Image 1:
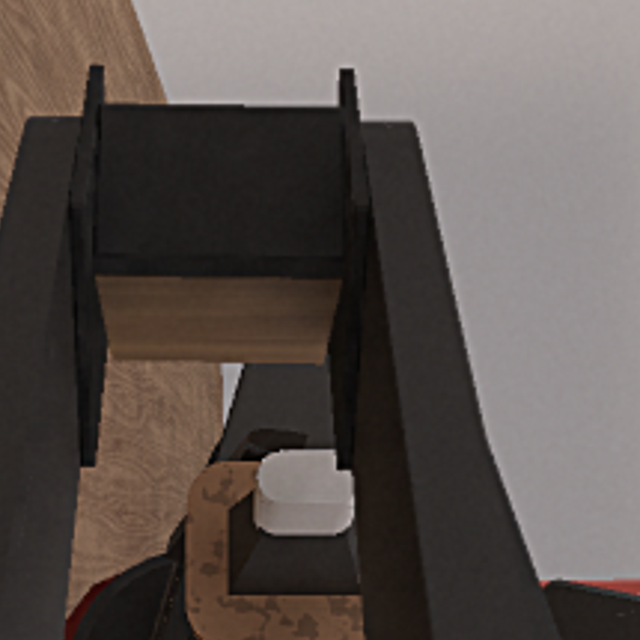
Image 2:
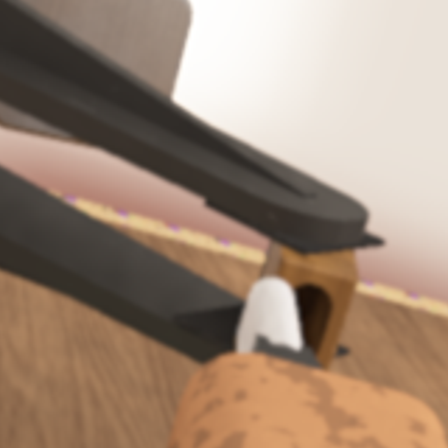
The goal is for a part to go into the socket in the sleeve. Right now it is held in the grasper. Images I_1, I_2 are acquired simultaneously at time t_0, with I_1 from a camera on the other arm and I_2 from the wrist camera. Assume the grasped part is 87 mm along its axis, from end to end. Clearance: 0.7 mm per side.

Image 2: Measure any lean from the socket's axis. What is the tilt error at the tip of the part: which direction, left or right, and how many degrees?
Left, 2°
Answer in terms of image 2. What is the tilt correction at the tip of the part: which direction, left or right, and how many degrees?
Right, 2°
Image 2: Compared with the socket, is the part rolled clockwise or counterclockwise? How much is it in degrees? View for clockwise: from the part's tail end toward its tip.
0°
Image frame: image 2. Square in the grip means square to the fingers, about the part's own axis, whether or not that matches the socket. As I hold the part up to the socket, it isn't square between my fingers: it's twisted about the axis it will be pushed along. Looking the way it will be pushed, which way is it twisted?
Clockwise
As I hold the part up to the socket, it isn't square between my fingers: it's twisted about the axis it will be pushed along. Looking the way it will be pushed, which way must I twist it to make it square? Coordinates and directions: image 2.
Counterclockwise
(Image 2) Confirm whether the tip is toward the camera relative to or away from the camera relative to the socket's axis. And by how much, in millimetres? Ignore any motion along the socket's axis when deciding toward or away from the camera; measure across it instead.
10.7 mm toward
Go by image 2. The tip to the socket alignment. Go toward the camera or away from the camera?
away
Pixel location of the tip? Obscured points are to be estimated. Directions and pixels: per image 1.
(310, 477)
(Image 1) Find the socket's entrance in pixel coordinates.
(218, 297)
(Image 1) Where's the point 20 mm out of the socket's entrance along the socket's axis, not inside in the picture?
(217, 366)
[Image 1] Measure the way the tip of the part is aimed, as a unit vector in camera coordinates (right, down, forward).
[-0.01, -0.31, -0.95]
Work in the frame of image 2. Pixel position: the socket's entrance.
(302, 324)
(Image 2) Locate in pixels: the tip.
(264, 319)
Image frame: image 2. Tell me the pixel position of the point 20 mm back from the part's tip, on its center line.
(270, 380)
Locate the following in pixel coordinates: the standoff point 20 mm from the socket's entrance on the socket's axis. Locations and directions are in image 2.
(306, 377)
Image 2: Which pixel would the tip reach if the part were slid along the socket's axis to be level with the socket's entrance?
(264, 246)
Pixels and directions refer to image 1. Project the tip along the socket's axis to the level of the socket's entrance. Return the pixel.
(332, 396)
